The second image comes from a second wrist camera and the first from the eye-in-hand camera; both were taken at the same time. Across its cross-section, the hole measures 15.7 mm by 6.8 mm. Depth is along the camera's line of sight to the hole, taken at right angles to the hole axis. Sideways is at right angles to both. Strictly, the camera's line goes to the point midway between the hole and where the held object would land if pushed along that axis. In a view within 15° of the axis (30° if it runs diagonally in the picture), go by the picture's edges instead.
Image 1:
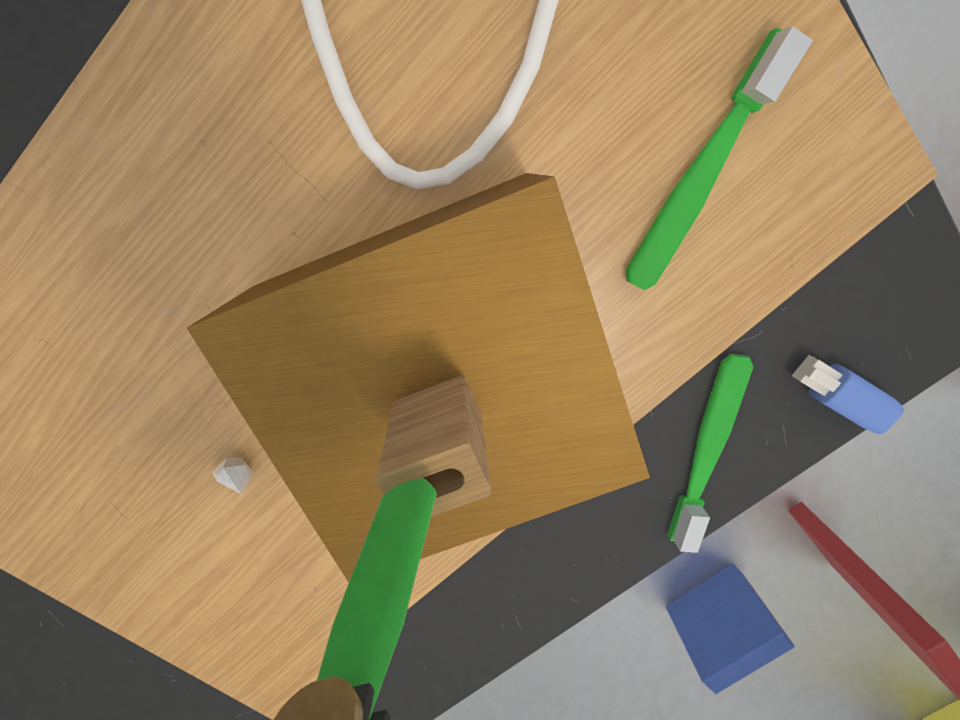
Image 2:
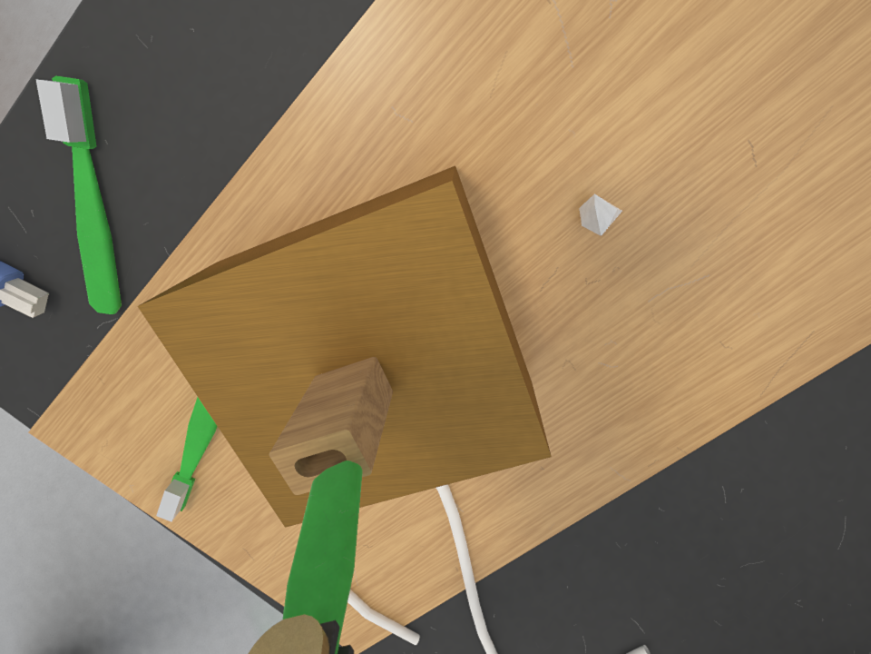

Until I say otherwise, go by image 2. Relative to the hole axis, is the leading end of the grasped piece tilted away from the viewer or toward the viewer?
away
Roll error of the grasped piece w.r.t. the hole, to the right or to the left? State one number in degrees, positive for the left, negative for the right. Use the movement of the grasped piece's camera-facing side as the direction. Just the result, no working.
+2
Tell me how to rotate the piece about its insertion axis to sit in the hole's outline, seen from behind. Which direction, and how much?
Clockwise, 2 degrees
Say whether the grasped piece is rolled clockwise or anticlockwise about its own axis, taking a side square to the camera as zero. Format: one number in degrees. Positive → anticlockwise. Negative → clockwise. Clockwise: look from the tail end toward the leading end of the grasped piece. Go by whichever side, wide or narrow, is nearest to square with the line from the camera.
+35
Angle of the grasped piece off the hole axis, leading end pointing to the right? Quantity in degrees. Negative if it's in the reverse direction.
-6
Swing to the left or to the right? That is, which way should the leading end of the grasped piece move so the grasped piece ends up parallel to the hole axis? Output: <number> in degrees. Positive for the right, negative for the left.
+6
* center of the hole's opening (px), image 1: x=434, y=486
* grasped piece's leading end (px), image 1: x=412, y=486
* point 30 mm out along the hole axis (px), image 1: x=430, y=575
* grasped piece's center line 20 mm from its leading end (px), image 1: x=391, y=549
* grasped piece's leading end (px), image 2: x=338, y=469
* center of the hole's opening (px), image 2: x=320, y=463
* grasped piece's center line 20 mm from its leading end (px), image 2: x=330, y=518
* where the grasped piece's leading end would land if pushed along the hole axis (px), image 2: x=339, y=467
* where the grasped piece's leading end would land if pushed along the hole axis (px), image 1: x=412, y=483
